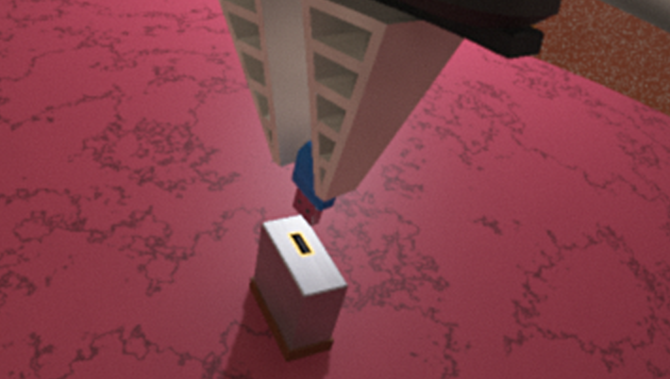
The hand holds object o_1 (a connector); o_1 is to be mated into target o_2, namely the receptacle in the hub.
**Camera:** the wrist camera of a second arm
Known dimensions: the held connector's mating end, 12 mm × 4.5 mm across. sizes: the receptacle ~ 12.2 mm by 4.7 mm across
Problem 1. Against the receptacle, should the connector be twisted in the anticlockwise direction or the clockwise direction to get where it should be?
clockwise
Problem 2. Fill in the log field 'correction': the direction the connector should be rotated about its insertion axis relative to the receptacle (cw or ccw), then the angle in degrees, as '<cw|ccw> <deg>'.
cw 11
